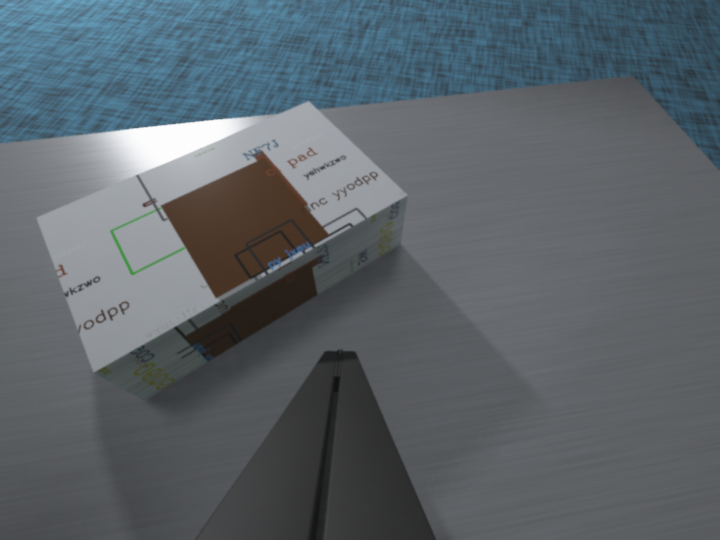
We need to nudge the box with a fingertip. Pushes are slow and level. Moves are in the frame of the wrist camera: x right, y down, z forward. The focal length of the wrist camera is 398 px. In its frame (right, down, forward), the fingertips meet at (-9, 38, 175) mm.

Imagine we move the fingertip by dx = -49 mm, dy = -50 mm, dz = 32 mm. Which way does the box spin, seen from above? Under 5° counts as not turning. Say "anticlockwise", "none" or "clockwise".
none
